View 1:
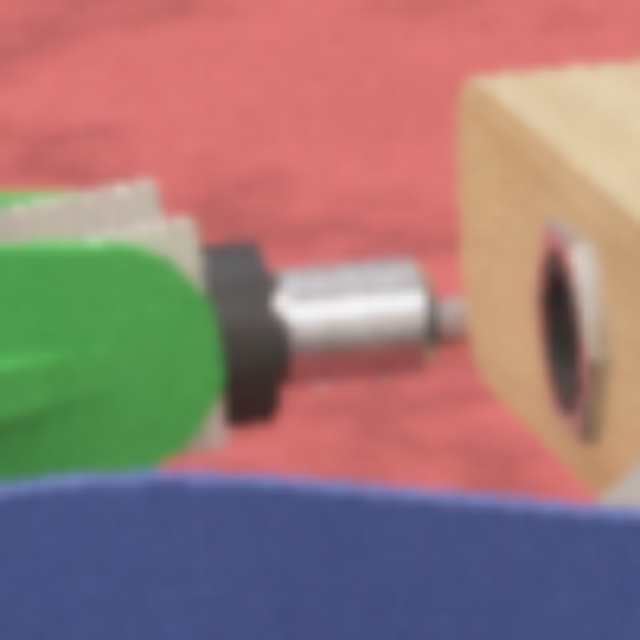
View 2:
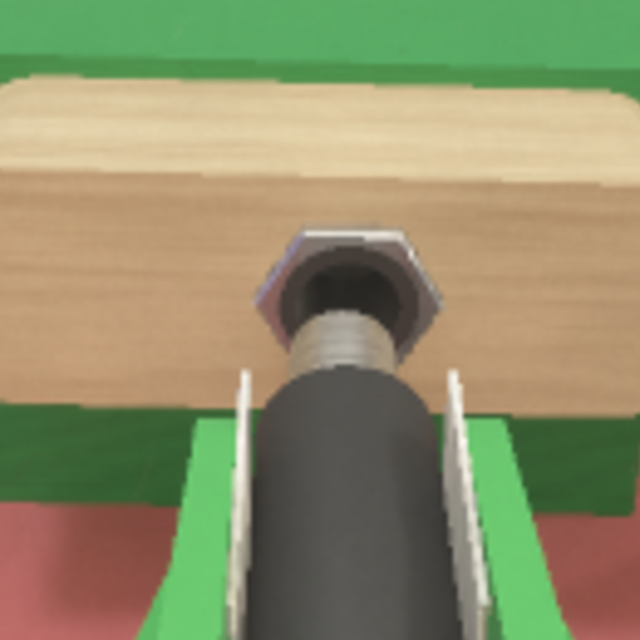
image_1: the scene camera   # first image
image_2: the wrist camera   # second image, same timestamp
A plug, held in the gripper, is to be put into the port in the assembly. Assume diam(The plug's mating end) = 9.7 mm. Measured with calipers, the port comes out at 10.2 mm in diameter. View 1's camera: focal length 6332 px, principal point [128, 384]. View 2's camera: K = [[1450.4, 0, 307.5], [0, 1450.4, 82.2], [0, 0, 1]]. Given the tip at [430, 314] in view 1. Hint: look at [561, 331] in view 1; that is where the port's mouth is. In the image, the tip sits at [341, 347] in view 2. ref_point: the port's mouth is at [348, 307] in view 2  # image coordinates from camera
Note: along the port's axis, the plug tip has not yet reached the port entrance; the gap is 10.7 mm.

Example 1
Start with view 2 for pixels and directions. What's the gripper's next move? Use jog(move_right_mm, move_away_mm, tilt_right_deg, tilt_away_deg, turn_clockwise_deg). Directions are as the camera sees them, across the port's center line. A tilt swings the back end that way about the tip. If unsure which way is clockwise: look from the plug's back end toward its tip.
jog(0.8, 2.3, 0, 0, 0)
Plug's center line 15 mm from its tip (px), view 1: [250, 333]
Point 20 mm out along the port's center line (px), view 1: [322, 355]
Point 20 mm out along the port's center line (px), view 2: [354, 430]
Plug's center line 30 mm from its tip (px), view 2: [350, 577]
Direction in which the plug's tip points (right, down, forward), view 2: [0.00, -0.39, 0.92]
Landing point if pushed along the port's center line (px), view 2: [339, 287]
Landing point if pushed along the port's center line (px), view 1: [557, 302]
